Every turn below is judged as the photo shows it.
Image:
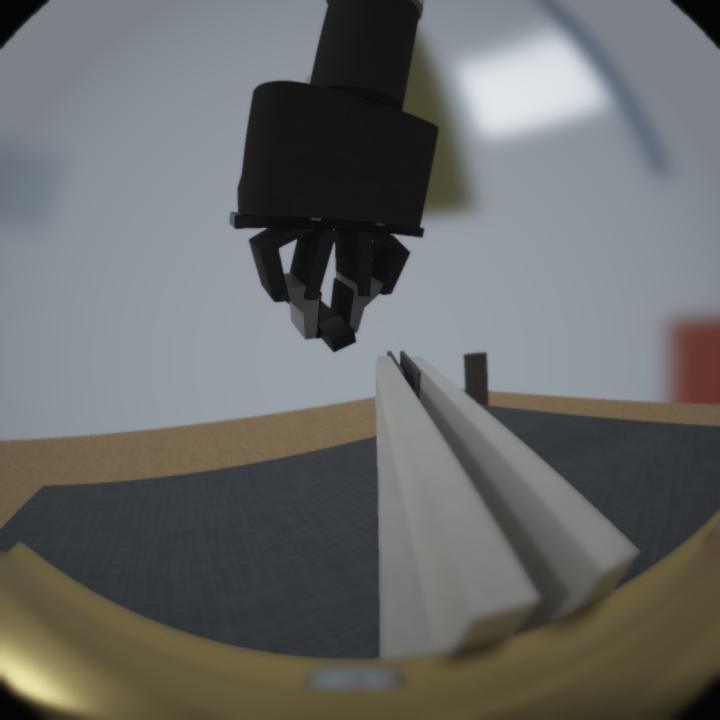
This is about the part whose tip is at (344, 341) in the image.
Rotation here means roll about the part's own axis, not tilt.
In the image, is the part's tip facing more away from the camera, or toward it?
toward
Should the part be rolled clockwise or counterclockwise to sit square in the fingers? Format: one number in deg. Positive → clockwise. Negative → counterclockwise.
18.4
